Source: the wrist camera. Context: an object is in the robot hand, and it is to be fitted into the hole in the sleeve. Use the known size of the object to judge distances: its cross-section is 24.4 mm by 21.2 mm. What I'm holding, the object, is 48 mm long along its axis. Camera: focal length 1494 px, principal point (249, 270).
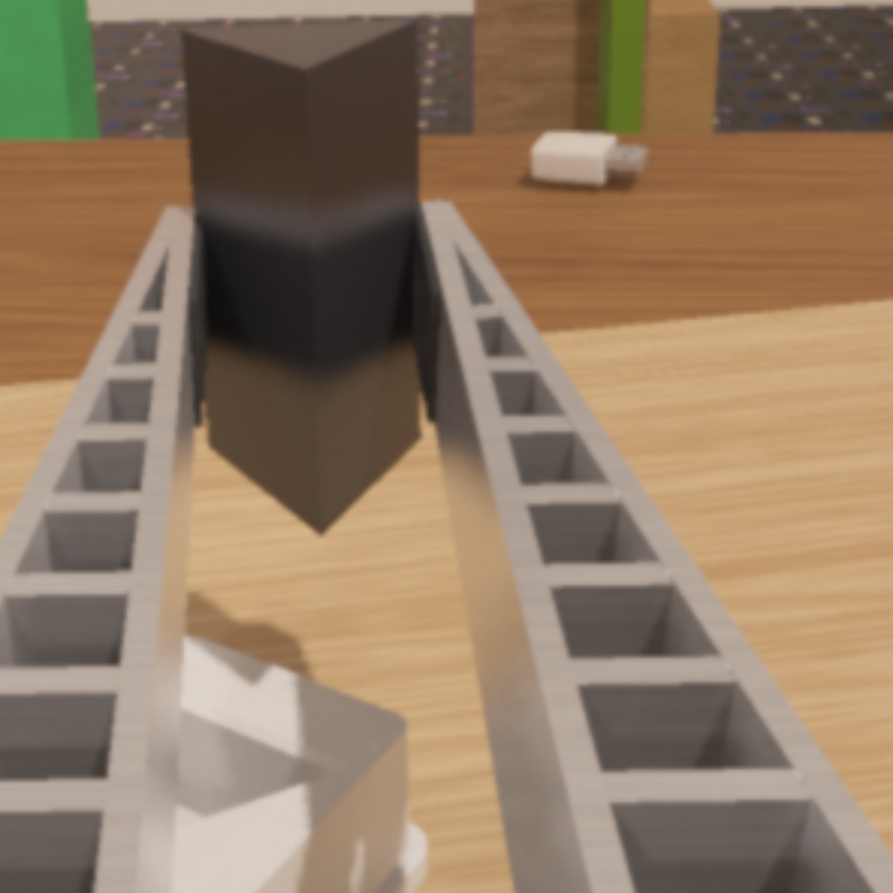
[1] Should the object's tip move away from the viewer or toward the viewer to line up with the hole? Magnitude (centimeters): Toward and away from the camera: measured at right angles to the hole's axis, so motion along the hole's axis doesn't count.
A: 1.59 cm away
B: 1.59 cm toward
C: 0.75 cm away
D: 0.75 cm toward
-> B
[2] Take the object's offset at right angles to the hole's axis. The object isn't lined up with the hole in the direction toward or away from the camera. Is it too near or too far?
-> Too far
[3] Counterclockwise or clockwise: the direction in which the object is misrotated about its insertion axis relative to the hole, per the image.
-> counterclockwise
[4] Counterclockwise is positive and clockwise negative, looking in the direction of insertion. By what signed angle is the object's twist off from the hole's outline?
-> +35°
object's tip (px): (316, 471)
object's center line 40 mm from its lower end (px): (303, 117)
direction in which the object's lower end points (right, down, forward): [0.05, 0.94, 0.34]
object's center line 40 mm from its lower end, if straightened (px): (303, 117)
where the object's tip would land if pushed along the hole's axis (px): (323, 665)
